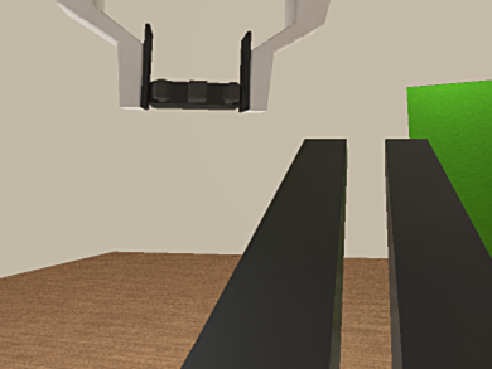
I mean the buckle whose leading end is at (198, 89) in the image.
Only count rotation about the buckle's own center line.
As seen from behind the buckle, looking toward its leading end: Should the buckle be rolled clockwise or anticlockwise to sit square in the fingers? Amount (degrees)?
0°
